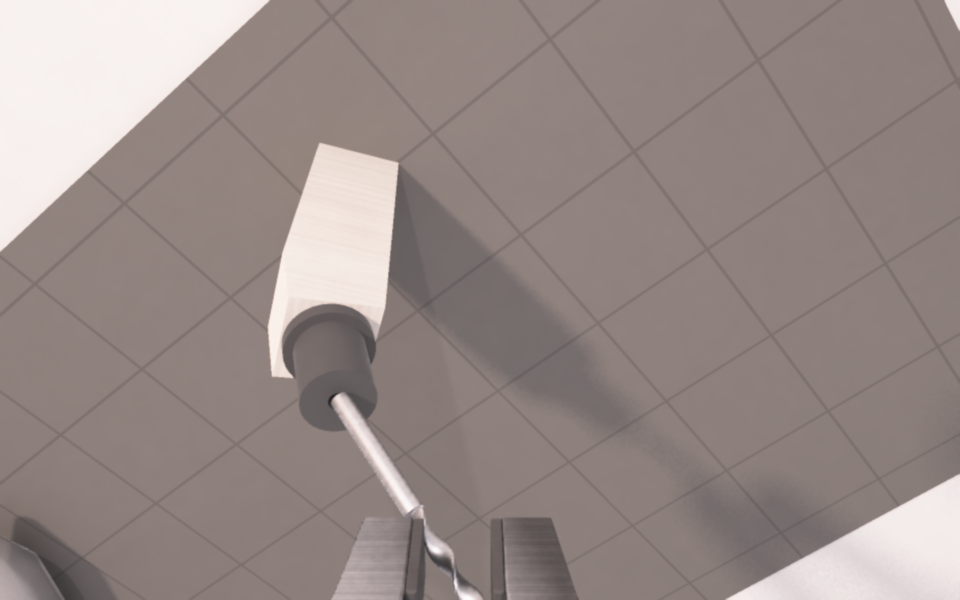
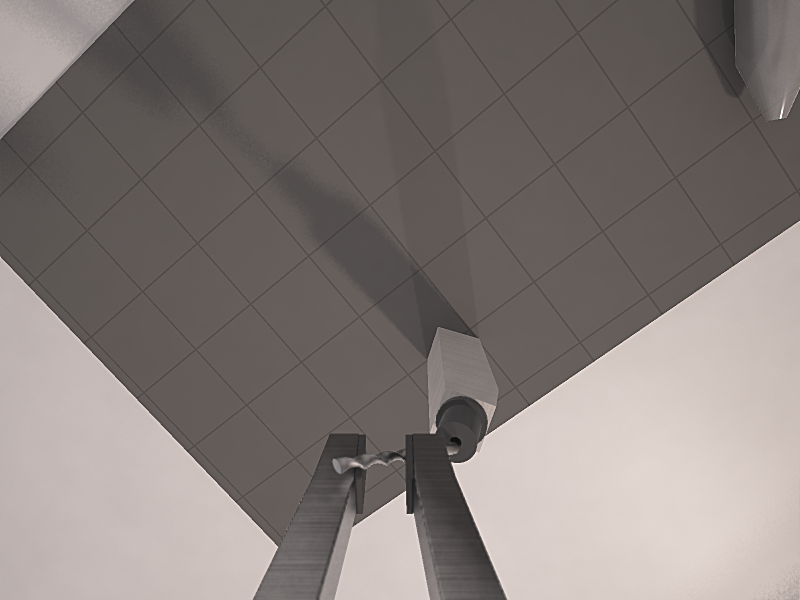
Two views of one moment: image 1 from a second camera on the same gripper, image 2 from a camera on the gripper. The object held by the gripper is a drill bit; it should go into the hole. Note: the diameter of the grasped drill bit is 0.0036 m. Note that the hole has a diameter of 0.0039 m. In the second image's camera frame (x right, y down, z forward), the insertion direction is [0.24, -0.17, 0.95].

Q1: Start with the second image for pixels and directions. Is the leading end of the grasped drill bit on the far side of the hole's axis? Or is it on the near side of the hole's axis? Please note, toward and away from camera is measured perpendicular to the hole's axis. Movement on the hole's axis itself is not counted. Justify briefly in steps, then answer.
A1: The second image: leading end at [454, 447], hole at [455, 442]
The first image: leading end at [339, 397], hole at [338, 401]
Let g be the gap along the axis, d the offset away from the second image's camera, and s the offset to the right in the second image
s ≈ 0.2 mm
In the second image it looks 1.6 mm out along the axis: 0.44 g + 0.9 d = 1.6
In the first image it looks -0.6 mm out along the axis: 0.63 g - 0.74 d - 0.23 s = -0.6
Solving: g = 0.8 mm, d = 1.4 mm
Final answer: far side
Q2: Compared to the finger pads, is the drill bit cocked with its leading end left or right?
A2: right
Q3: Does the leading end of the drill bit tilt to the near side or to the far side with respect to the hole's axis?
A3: far side
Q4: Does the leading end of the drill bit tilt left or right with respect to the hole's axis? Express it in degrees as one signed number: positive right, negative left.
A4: 24
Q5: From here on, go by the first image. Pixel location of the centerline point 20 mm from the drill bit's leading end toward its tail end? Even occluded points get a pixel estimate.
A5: [396, 485]
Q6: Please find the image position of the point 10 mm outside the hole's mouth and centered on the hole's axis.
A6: [345, 438]
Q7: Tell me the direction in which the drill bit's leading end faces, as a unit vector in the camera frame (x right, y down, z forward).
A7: [-0.56, -0.68, 0.48]
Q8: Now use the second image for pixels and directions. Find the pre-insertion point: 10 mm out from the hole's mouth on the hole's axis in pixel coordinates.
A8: [450, 456]
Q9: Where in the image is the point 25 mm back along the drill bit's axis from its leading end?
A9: [413, 454]
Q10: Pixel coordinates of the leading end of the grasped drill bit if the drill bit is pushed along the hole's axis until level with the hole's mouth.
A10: [454, 446]
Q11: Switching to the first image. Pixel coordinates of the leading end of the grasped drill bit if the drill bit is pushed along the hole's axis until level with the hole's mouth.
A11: [338, 395]
